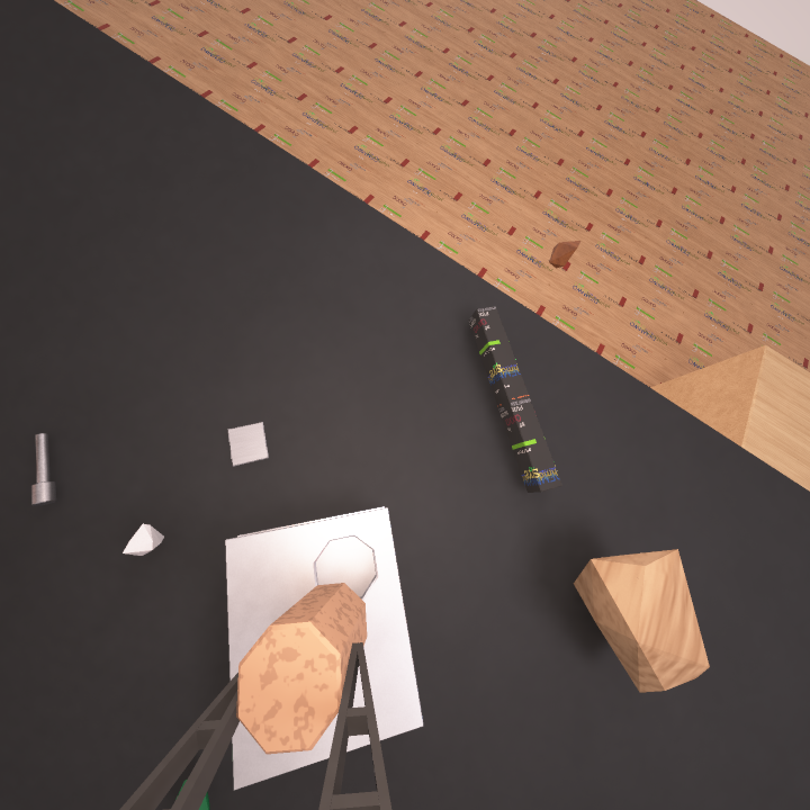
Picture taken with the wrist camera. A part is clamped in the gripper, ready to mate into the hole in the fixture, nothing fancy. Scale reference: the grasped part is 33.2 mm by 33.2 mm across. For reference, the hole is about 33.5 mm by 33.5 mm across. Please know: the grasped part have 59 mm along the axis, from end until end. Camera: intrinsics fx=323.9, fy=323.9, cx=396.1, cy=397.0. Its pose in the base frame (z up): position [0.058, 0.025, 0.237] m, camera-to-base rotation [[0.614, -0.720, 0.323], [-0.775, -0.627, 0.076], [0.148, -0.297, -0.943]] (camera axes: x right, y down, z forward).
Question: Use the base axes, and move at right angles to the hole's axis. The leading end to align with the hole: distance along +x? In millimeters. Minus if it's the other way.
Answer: 17.6
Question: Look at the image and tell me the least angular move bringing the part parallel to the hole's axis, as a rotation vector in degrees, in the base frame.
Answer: [9, 7, 0]
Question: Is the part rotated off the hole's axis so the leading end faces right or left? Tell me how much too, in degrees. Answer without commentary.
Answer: right, 11°
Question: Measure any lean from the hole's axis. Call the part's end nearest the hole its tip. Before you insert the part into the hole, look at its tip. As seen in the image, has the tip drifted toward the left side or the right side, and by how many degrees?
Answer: The right side, 11 degrees
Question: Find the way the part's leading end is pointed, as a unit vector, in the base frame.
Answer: [0.11, -0.16, -0.98]
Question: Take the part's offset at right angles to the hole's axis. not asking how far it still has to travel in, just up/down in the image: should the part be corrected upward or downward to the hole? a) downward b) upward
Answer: b
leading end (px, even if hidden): (332, 622)
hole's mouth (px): (346, 570)
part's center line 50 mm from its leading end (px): (297, 673)
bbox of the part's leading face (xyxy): [301, 585, 364, 661]
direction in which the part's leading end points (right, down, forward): [0.05, 0.31, 0.95]
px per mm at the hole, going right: 1.8
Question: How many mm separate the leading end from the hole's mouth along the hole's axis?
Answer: Hard to tell from nearly end-on: probably 20 to 42 mm. A side view would help.
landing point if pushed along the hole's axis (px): (334, 606)
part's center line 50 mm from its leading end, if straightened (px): (327, 674)
